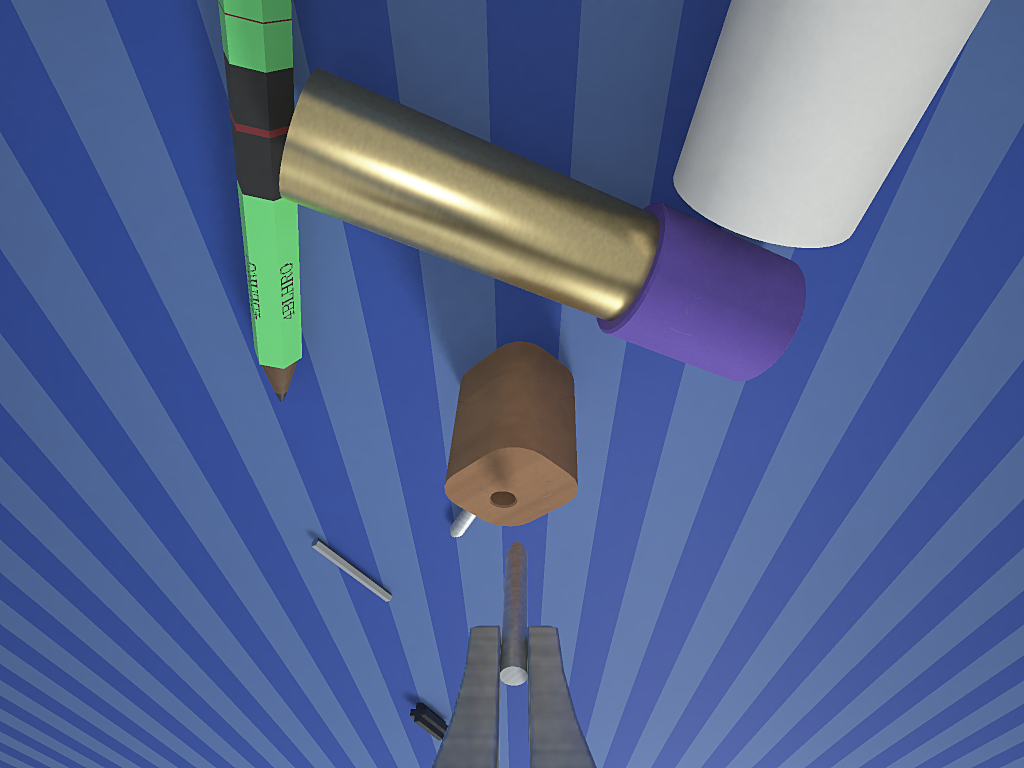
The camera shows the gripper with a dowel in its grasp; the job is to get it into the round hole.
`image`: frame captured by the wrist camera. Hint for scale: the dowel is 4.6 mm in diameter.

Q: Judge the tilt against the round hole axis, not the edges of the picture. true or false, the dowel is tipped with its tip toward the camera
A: false
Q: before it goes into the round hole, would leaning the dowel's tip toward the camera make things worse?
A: no
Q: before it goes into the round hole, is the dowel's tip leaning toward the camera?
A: no
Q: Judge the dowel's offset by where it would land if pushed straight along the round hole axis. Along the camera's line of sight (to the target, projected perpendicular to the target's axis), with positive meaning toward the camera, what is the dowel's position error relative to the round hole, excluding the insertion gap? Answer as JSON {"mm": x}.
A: {"mm": -6.8}
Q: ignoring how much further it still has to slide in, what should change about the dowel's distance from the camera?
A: make it closer
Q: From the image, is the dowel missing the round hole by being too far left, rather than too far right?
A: No
